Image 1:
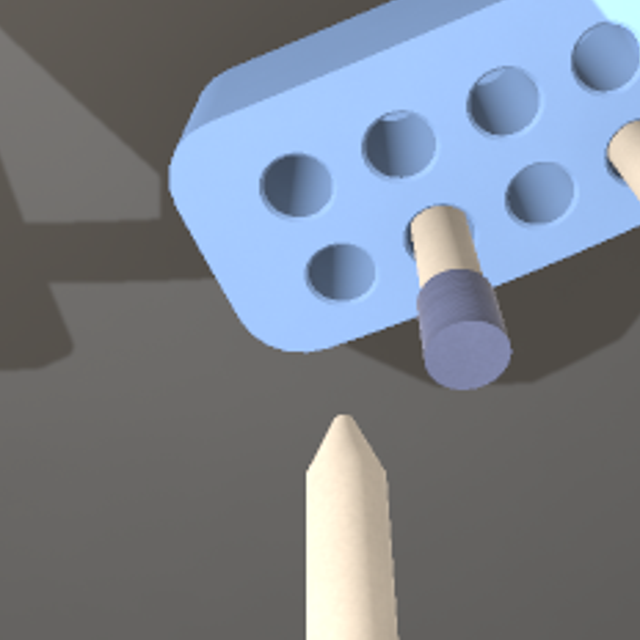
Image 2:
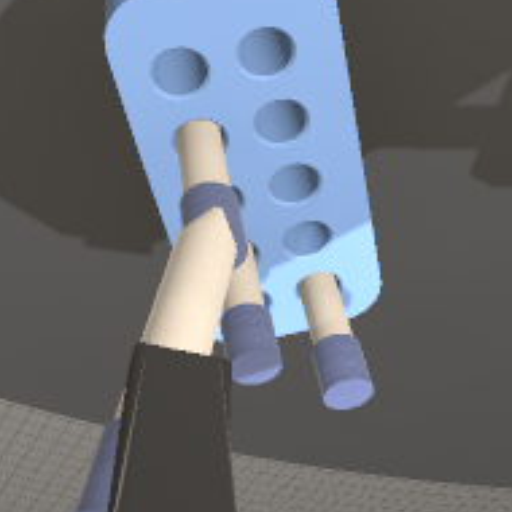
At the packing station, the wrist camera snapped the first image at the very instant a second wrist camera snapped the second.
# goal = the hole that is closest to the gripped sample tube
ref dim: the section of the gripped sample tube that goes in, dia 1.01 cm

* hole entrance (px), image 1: [342, 275]

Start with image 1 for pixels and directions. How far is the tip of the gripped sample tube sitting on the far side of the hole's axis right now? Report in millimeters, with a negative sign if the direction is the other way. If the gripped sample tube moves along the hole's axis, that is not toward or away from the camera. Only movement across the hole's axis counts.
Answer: -3

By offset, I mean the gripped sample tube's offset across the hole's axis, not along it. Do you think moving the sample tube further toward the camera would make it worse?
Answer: Yes

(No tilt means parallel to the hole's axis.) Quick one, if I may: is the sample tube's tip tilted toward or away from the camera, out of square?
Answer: Toward

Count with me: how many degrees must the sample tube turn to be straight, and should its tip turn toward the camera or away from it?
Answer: 17 degrees, away from the camera.

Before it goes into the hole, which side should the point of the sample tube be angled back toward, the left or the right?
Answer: It should be angled back toward the right.
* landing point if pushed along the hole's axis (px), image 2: [194, 76]
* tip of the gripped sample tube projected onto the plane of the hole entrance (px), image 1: [342, 259]

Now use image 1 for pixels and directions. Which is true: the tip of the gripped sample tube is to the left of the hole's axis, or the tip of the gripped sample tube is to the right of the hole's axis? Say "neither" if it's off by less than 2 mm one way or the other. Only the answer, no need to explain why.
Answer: neither
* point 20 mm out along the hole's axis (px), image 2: [186, 128]
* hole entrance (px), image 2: [179, 74]
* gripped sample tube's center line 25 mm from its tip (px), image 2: [185, 314]
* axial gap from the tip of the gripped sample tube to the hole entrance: 44 mm
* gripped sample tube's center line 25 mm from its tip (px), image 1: [350, 588]
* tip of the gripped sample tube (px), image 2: [216, 212]
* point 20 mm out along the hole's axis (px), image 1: [342, 338]
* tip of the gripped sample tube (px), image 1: [343, 419]

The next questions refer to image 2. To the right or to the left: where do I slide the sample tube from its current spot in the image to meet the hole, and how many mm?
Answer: To the left, 3 mm
